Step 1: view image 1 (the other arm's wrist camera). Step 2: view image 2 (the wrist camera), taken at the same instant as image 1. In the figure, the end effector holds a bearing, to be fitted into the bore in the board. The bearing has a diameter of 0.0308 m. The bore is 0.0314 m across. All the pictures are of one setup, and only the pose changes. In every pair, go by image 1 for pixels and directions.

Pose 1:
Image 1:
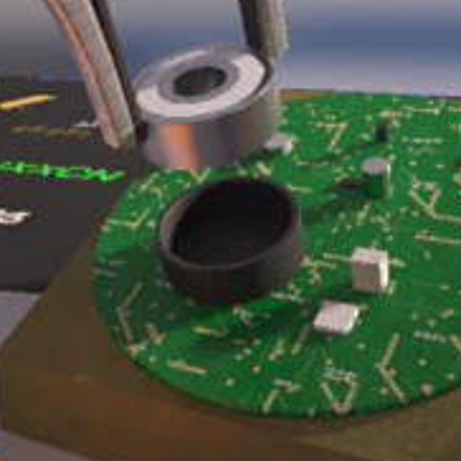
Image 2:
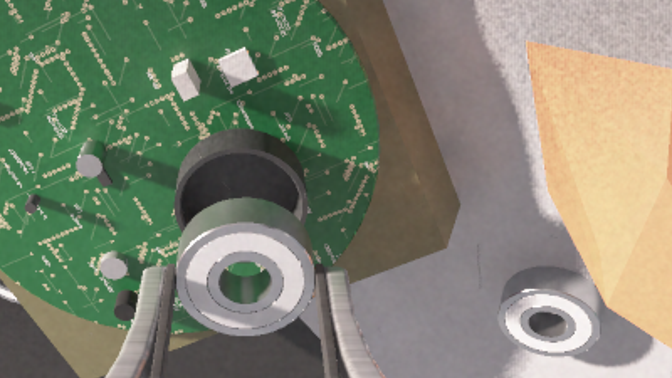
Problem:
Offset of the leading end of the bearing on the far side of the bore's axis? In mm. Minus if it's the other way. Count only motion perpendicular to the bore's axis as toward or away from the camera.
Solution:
-4.5
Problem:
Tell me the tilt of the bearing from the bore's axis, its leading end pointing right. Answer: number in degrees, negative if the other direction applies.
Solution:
0

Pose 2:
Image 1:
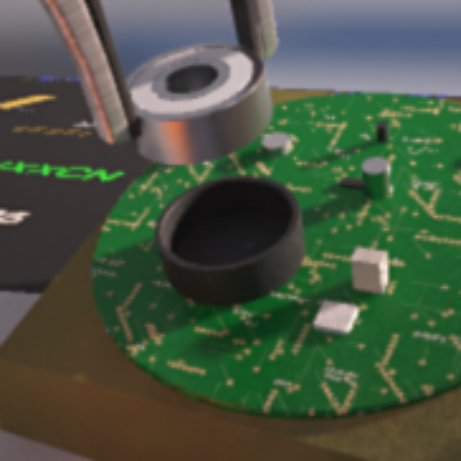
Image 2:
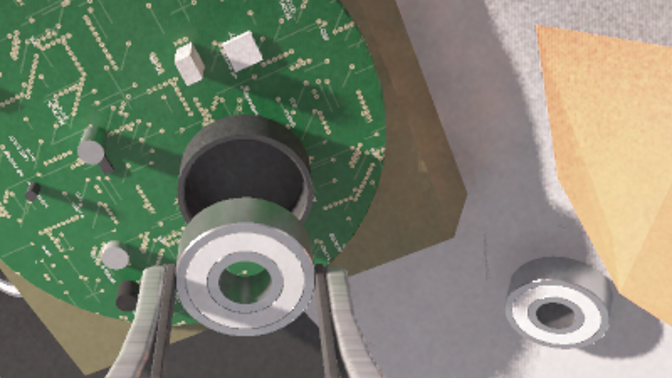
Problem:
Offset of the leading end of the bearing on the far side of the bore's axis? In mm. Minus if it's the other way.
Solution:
0.0
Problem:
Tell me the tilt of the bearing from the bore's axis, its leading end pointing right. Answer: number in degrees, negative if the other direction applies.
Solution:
0

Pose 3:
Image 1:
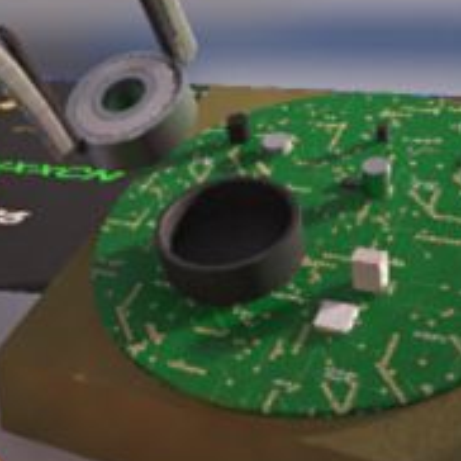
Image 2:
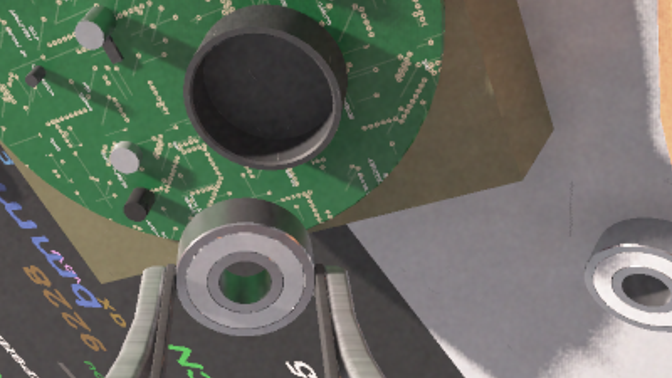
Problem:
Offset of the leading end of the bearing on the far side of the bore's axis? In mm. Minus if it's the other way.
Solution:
28.2
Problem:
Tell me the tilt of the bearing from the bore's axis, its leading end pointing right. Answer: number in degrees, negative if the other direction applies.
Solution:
8

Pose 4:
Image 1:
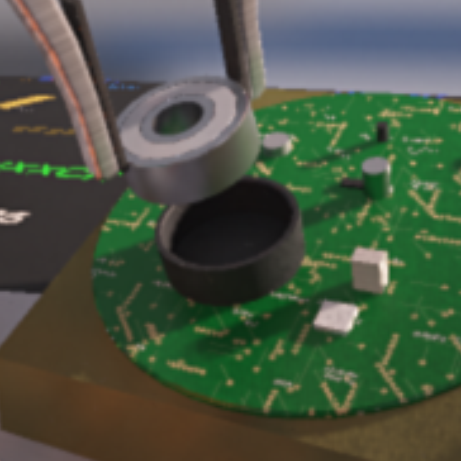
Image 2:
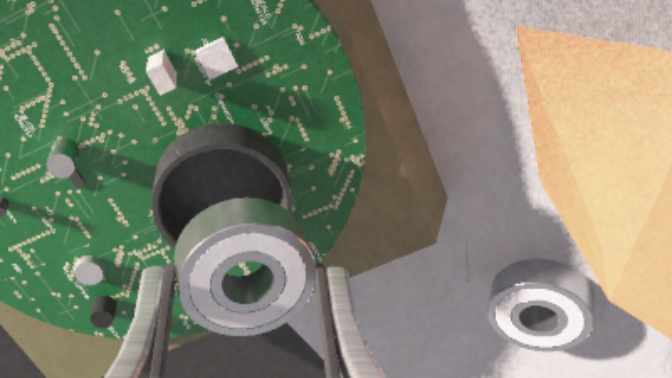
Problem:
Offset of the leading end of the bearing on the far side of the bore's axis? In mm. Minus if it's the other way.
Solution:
-1.2
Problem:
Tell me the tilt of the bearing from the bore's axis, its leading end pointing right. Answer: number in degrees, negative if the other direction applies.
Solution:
5

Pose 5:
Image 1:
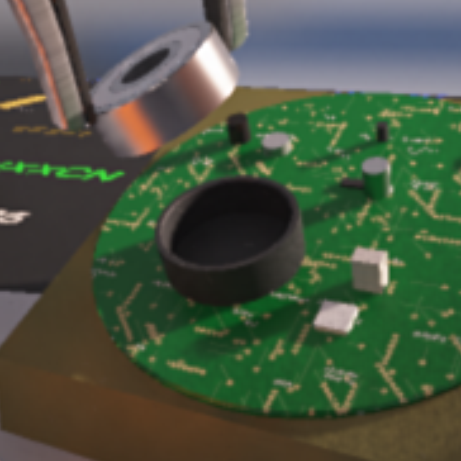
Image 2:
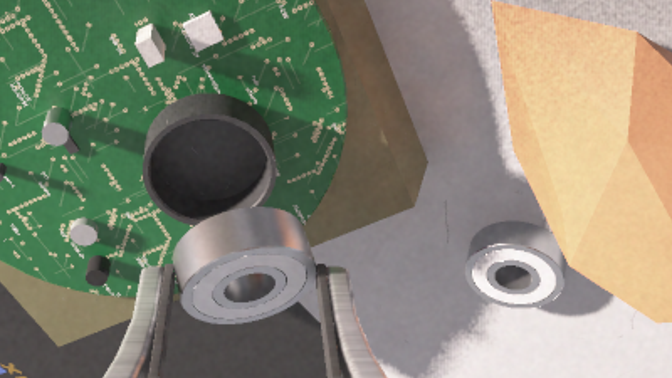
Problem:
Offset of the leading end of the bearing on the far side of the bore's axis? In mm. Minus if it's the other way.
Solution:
-4.5
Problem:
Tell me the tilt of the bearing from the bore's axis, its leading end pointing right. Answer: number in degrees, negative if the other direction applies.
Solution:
18
